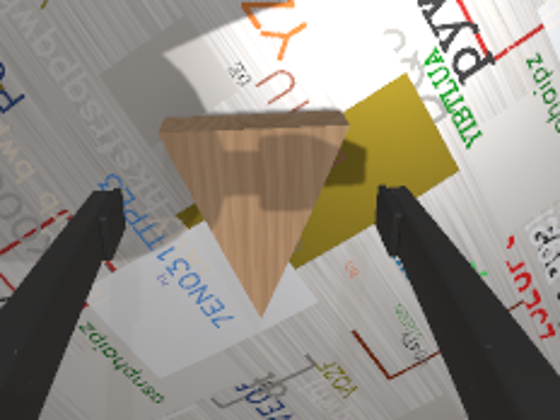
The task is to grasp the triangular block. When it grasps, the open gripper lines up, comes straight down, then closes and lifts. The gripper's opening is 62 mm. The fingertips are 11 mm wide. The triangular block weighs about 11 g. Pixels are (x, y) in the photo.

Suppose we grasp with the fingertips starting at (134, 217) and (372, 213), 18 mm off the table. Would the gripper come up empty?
Yes.
